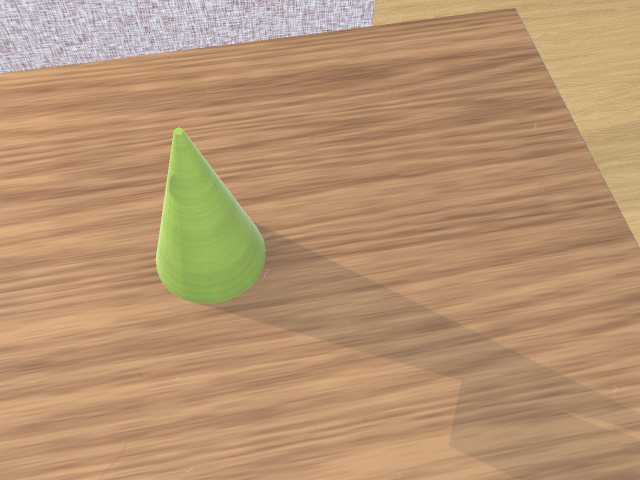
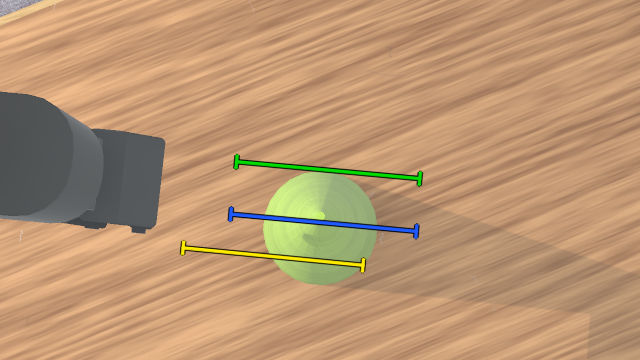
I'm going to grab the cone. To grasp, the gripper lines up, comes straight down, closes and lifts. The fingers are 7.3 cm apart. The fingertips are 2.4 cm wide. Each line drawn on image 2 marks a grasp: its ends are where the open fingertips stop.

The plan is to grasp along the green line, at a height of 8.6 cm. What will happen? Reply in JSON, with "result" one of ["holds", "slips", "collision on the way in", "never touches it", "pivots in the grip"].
{"result": "never touches it"}

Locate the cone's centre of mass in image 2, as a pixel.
[320, 225]
